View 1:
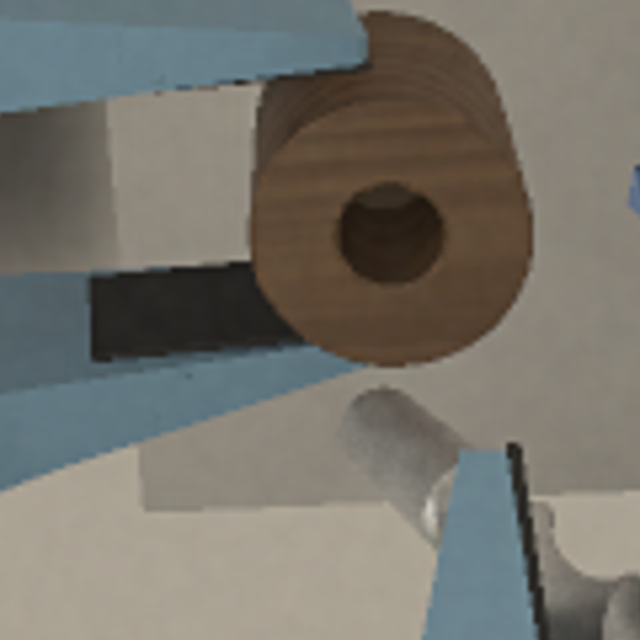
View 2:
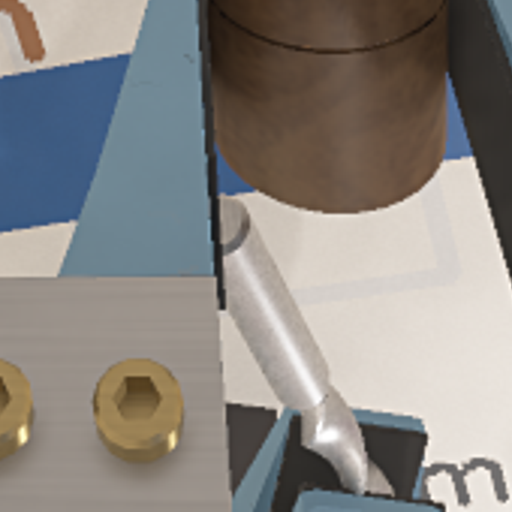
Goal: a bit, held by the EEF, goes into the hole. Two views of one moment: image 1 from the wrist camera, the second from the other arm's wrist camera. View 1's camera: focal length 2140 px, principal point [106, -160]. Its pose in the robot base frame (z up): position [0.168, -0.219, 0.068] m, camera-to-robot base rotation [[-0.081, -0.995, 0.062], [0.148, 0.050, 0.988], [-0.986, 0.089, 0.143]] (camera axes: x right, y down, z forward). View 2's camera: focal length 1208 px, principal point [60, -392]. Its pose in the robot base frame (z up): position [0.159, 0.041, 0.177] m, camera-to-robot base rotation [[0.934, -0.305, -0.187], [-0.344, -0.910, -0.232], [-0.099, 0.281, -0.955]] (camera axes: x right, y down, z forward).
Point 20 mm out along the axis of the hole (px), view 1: [402, 347]
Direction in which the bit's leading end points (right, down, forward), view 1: [-0.08, 0.09, 0.99]
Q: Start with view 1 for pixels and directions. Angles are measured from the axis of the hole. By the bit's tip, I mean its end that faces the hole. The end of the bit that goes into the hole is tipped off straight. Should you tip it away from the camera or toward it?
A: toward
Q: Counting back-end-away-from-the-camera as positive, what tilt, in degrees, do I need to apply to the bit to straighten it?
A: 16 degrees
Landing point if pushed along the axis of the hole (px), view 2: [211, 143]
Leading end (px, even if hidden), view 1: [381, 431]
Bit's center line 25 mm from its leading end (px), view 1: [459, 501]
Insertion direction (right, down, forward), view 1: [0.09, -0.21, 0.97]
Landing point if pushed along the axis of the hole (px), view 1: [377, 373]
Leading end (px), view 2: [216, 221]
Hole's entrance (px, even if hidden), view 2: [327, 127]
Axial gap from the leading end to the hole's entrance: 9.8 mm
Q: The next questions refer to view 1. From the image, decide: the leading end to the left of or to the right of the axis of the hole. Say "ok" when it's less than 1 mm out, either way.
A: Left
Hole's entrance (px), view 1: [390, 237]
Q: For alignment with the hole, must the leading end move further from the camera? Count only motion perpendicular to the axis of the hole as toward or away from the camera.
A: No
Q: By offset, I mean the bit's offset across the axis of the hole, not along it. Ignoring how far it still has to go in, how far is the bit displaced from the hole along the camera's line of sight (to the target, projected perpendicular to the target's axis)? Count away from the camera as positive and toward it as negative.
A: +11.7 mm
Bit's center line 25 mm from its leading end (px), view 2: [288, 355]
